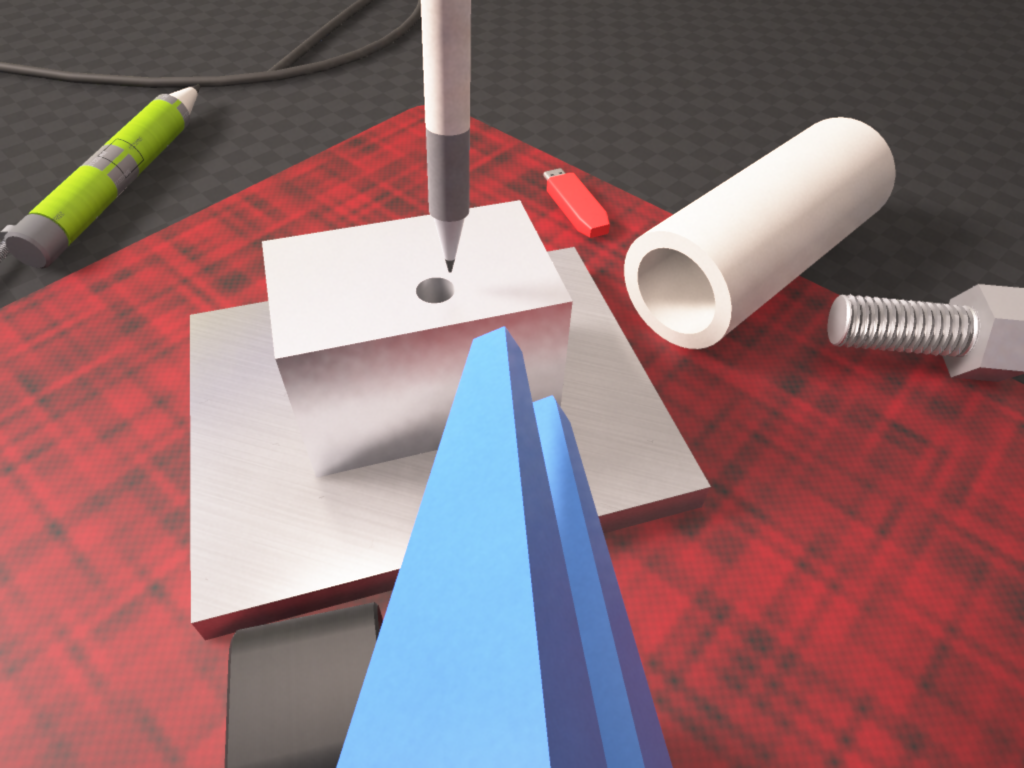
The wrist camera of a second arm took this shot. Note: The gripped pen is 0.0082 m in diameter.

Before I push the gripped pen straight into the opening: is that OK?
Not yet. Swing the gripped pen's top 2 degrees to the left and 5 degrees nearer to the camera, pivoting on its bottom. Move the gripped pen 3.5 mm to the left. Then guide it straight in.
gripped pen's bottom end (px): (450, 271)
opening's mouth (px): (435, 290)
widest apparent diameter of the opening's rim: 39 px
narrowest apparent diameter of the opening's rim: 26 px
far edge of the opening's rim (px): (434, 277)
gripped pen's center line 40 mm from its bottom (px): (447, 86)
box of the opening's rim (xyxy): [415, 277, 454, 303]
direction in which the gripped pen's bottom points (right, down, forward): [-0.05, 0.72, 0.70]
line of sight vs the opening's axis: 49 degrees
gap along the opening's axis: 4.9 mm
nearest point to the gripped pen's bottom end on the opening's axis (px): (433, 273)
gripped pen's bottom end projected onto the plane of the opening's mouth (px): (451, 288)
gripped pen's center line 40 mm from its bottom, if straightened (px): (439, 94)
